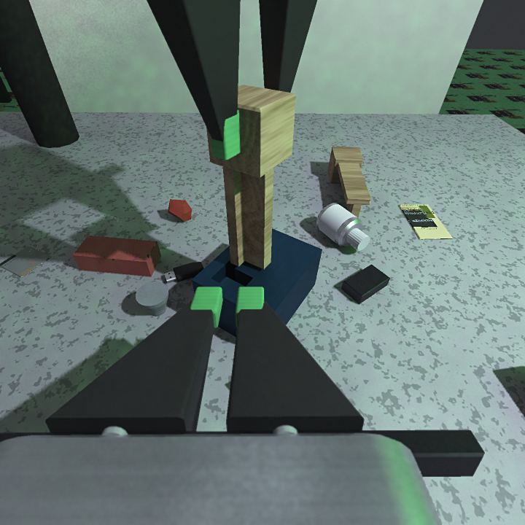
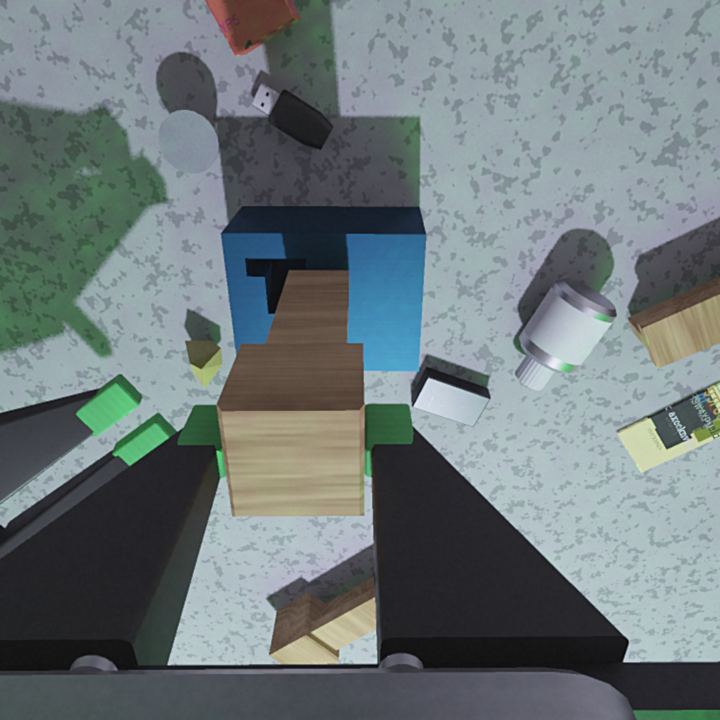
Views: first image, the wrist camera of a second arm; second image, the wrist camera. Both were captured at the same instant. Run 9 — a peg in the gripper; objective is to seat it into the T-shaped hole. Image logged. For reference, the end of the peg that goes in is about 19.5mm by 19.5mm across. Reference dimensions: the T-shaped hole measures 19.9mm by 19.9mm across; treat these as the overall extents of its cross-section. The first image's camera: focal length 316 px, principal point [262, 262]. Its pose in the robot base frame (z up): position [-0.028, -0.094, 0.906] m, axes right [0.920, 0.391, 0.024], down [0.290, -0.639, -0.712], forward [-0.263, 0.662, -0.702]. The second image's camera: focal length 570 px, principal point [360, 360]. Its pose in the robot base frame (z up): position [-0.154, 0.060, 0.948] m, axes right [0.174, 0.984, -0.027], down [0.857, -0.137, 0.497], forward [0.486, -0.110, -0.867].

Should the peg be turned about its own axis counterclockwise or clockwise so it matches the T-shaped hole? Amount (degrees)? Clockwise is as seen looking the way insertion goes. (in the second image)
0.0°
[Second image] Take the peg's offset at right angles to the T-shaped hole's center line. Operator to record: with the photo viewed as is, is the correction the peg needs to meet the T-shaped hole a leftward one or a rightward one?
Leftward
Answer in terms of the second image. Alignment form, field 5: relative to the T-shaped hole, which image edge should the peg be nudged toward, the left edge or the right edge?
Left edge
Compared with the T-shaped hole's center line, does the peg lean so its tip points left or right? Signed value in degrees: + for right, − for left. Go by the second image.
-1.0
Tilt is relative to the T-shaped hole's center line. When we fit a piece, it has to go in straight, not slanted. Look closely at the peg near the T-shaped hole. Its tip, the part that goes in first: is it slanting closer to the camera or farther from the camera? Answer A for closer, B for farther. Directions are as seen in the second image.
B
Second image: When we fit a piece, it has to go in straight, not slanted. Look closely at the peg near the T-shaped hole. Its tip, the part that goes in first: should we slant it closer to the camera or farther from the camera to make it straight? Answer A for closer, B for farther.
A
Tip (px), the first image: [253, 260]
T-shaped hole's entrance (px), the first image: [235, 274]
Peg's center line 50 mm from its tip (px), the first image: [252, 183]
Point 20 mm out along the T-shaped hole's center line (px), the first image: [233, 249]
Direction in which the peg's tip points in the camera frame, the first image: [-0.01, 0.75, 0.66]
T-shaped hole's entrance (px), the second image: [277, 286]
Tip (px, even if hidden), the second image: [320, 298]
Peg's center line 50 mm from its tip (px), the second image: [309, 369]
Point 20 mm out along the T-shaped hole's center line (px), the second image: [267, 312]
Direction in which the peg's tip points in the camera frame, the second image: [-0.01, -0.46, 0.89]
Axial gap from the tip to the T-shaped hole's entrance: 2 mm
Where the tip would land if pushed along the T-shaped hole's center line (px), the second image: [320, 295]
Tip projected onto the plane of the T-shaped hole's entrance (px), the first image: [253, 262]
